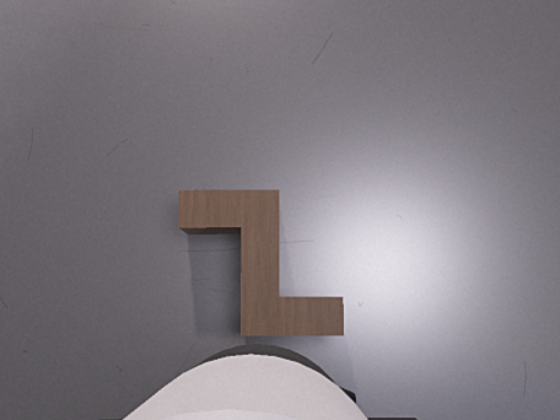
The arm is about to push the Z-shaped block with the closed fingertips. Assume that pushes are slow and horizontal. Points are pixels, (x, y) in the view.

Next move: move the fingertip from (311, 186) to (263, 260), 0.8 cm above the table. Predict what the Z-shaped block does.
It slides, and turns counterclockwise by about 10° (seen from above).
